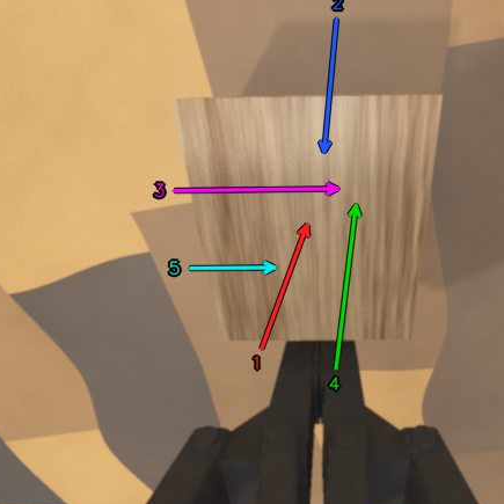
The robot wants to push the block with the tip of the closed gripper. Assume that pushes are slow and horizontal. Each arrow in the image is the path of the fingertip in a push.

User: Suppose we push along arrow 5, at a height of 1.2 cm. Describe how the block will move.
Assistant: It slides, and turns counterclockwise by about 25° (seen from above).
